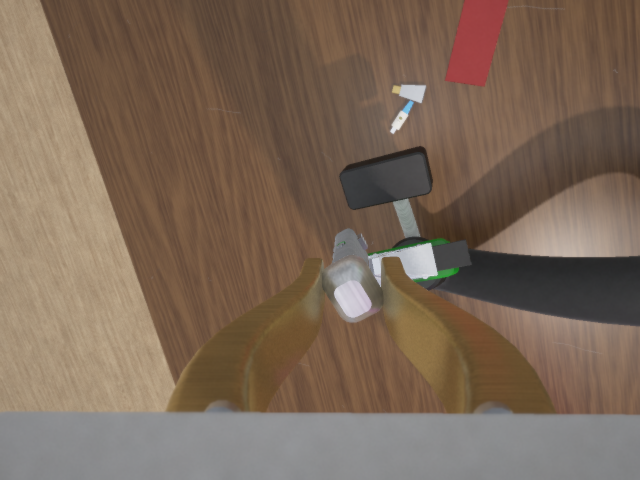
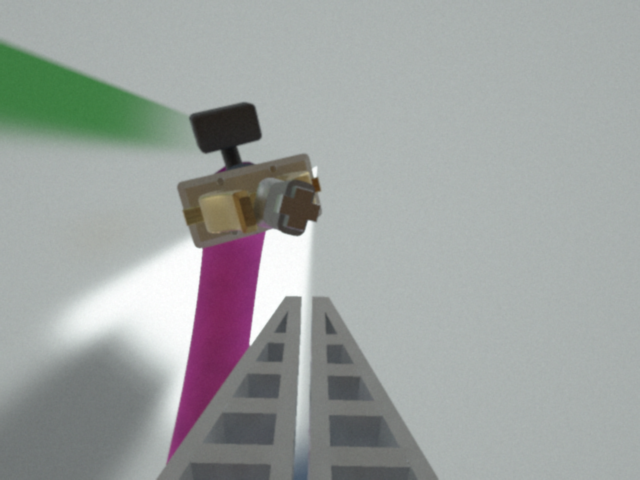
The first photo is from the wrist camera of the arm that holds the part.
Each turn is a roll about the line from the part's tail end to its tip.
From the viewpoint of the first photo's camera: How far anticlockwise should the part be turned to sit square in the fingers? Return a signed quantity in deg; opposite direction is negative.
-29
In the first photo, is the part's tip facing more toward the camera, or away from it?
away
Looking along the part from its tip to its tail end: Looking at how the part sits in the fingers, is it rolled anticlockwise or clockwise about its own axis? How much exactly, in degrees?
clockwise, 29°
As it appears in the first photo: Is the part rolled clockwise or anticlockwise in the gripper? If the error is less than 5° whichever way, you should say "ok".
anticlockwise
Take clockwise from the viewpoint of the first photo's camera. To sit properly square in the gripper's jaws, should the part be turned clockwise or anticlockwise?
clockwise
